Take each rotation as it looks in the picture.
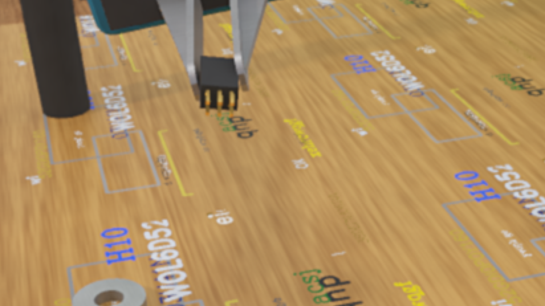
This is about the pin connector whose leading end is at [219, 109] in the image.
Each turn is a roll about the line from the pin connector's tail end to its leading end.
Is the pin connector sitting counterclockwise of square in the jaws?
No
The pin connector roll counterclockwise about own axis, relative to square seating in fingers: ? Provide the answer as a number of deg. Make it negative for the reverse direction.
-16.9
